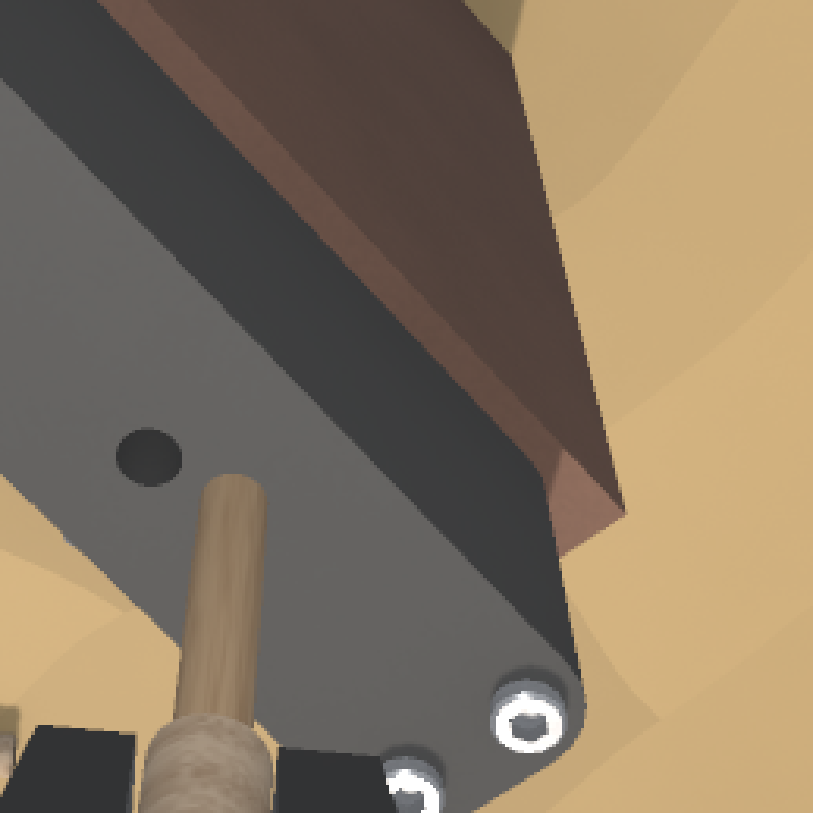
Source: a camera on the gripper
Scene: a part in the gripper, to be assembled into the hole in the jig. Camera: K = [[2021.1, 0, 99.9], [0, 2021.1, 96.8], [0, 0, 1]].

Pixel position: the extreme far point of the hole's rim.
x=146, y=486
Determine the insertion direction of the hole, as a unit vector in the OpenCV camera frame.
[0.10, -0.38, 0.92]
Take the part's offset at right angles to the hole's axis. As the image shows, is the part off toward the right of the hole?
Yes
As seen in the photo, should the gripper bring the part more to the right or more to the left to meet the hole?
It should bring it more to the left.
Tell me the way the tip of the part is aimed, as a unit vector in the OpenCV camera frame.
[0.11, -0.34, 0.93]
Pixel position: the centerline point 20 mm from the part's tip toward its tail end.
x=217, y=670
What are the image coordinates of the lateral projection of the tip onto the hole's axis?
x=136, y=546
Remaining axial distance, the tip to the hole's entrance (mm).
12.1 mm
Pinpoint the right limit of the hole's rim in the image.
x=182, y=461
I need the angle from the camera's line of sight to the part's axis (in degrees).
32
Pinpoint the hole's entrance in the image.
x=149, y=457
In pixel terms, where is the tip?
x=233, y=503
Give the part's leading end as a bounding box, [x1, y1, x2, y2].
[199, 473, 267, 532]
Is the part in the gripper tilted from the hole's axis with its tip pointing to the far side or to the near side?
Far side
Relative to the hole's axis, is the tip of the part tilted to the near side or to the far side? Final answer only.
Far side
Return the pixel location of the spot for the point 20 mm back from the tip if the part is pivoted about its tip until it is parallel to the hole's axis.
x=221, y=679
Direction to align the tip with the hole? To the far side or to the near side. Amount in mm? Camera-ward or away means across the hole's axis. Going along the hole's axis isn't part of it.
4.7 mm to the far side
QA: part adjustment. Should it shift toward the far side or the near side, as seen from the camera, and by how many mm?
Far side, 4.7 mm
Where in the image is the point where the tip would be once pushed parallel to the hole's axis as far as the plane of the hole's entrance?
x=239, y=416
